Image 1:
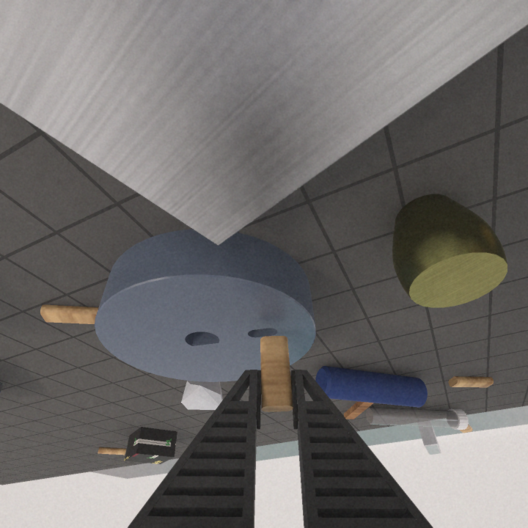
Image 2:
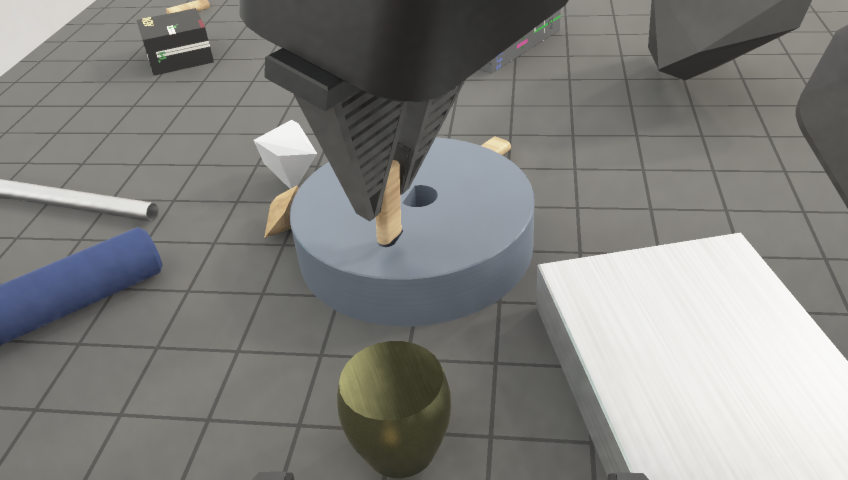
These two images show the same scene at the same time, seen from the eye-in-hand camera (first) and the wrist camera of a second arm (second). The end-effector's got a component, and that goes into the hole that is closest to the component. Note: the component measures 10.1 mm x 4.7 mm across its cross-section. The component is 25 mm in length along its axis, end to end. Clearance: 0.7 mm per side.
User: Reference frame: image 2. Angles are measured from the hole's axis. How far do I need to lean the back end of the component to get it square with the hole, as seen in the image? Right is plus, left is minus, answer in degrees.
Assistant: -3°
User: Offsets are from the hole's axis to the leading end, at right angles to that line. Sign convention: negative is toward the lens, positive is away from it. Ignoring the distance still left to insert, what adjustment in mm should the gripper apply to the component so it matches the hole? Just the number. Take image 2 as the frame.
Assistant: 5
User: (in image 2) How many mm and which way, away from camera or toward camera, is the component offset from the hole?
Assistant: 5 mm toward the camera.
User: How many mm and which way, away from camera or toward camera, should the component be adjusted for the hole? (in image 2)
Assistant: 5 mm away from the camera.
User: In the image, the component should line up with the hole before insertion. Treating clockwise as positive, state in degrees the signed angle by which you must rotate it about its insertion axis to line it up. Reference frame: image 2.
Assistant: -10°
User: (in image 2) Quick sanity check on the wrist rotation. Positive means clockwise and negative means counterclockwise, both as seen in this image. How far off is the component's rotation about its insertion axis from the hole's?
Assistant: 10°
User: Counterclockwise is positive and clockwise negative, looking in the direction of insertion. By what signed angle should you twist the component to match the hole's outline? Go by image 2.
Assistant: +10°
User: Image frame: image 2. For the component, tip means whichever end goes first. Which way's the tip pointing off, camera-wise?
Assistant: Away from the camera.
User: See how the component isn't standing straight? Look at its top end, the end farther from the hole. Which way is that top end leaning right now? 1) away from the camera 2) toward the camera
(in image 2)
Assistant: 2
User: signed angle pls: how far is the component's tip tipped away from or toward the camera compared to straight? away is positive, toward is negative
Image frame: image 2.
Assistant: +2°
